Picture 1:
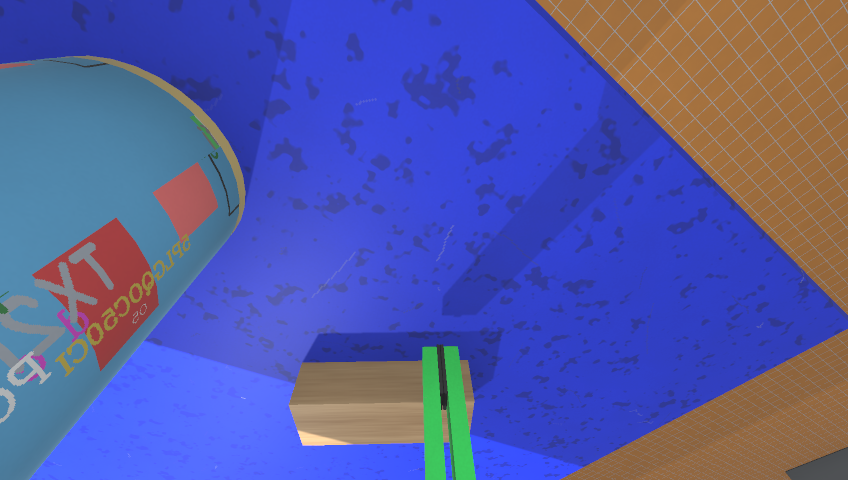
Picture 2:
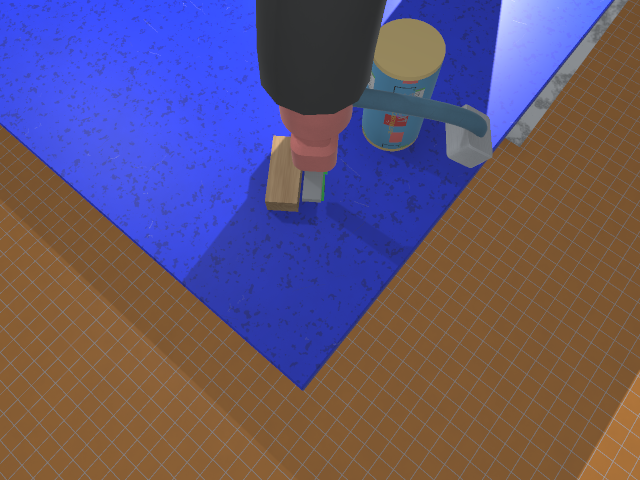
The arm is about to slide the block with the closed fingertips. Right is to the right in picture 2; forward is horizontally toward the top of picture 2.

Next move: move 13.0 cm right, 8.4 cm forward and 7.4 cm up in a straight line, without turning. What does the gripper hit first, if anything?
The can
